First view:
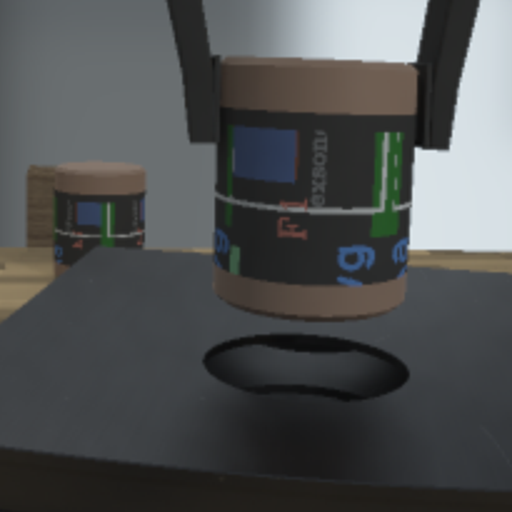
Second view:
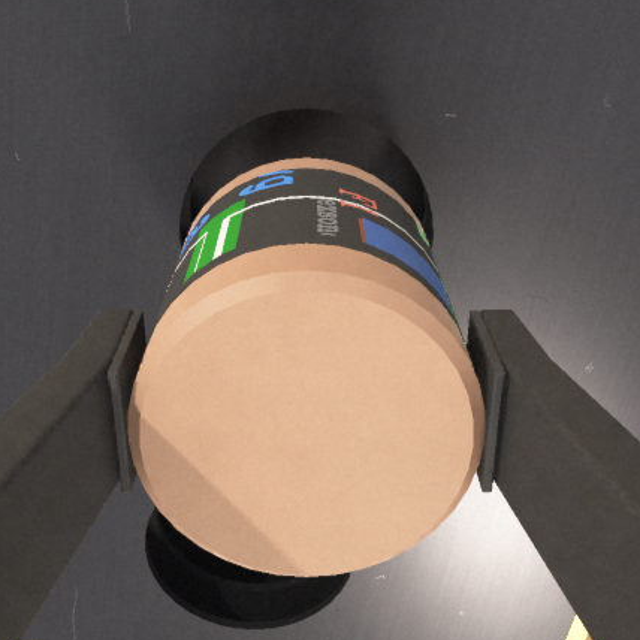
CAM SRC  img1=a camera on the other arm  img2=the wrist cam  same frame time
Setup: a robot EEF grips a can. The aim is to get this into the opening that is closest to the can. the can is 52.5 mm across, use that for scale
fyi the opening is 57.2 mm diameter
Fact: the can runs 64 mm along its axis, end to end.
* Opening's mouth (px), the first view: (306, 364)
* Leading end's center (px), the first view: (308, 296)
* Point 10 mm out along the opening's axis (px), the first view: (309, 329)
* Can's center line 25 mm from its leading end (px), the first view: (313, 206)
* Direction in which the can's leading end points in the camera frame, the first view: [-0.01, 0.98, 0.20]
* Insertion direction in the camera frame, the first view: [-0.03, 0.98, 0.20]
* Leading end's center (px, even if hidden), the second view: (306, 280)
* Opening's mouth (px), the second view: (306, 238)
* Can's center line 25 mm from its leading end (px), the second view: (306, 331)
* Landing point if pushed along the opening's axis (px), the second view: (307, 250)
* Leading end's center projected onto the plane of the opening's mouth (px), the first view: (303, 360)

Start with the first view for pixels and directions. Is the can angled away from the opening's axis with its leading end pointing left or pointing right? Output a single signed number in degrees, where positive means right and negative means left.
1

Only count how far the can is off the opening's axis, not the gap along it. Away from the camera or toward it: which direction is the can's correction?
Toward the camera.

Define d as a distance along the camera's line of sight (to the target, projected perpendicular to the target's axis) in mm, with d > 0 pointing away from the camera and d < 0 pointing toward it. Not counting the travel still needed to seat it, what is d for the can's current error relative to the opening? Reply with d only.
3
